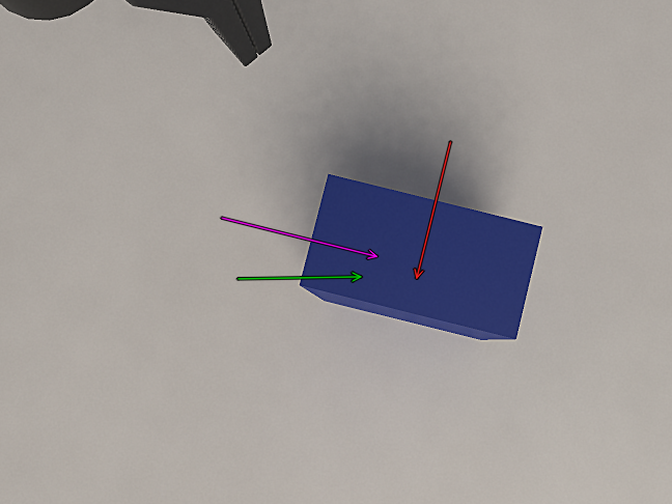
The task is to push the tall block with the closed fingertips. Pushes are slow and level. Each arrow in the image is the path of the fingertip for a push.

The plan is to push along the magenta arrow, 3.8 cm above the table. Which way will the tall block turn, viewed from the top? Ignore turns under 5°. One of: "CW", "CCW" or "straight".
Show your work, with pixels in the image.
The push goes from (221, 217) to (376, 256).
In the image, it goes mostly right.
The center of mass is at (416, 269).
The push's line passes through the center of mass.
Pushing right, through the center of mass, slides it with almost no turn.
Answer: straight
